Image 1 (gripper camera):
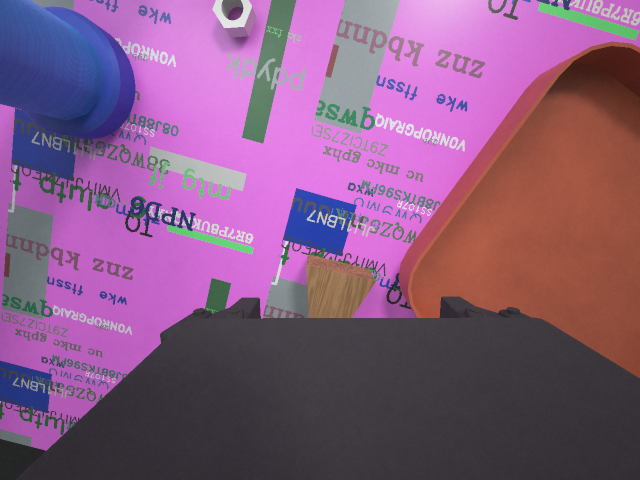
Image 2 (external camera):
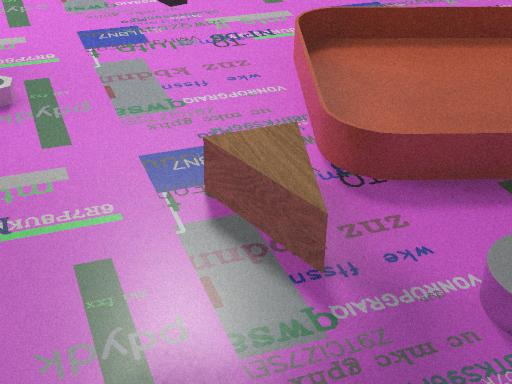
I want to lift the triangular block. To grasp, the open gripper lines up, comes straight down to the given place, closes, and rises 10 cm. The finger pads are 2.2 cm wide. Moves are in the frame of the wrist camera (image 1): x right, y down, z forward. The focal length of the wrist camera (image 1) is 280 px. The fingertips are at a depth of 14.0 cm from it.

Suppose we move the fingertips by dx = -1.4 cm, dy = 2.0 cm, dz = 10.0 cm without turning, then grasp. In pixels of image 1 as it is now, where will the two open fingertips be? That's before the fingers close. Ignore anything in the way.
[268, 309] and [372, 309]

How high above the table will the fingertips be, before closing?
2.1 cm

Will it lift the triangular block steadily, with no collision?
Yes.
